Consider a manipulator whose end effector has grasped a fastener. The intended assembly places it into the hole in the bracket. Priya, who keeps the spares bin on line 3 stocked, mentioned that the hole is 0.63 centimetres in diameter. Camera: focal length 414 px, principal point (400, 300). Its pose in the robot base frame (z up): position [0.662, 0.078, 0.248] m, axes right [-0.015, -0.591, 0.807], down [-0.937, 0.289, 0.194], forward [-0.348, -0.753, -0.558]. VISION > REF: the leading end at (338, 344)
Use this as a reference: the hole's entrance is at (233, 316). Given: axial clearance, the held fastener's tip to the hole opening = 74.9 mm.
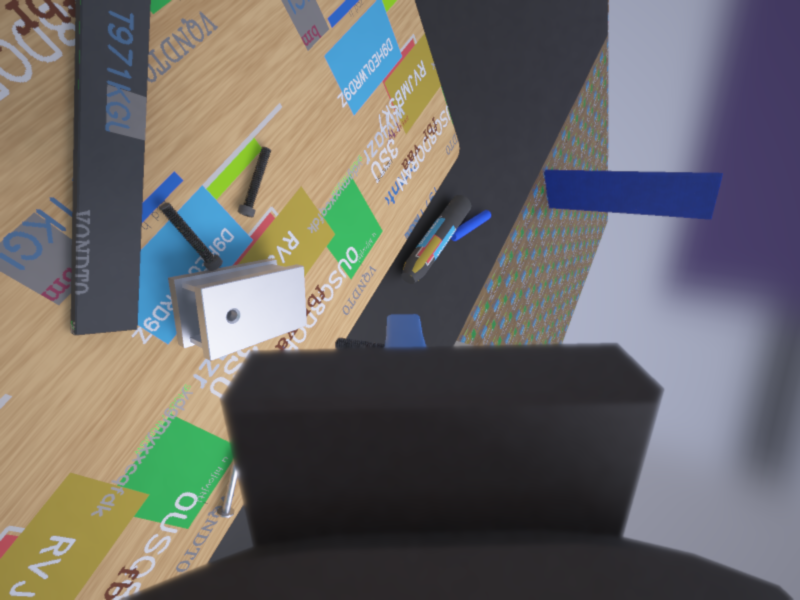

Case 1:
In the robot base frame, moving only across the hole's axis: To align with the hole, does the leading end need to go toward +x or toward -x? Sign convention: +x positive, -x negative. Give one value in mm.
-4.4
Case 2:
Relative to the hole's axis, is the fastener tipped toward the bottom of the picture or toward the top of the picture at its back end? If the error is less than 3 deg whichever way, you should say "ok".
Up
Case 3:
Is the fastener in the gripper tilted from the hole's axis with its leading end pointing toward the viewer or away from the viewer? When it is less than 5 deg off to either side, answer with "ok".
ok
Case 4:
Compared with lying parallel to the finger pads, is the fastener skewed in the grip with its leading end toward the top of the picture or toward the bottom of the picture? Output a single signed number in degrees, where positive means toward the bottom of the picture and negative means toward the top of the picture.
6.9
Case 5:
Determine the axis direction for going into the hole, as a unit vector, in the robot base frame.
[0.00, 0.00, -1.00]
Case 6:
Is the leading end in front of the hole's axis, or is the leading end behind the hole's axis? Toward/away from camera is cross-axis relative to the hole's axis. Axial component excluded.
In front
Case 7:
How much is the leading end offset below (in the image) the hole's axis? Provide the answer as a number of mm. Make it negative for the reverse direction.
-4.3
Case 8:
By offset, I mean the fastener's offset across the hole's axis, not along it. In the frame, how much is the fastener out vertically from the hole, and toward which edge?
4.3 mm, toward the top edge
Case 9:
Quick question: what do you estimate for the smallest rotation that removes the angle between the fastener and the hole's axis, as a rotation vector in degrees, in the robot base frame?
[-5, -6, 0]
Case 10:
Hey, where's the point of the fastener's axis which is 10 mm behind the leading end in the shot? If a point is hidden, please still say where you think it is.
(358, 347)
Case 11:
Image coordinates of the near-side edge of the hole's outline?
(228, 314)
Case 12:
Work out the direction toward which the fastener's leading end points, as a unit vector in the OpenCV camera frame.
[-0.85, -0.07, 0.52]
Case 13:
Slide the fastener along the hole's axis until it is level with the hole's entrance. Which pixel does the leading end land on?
(234, 307)
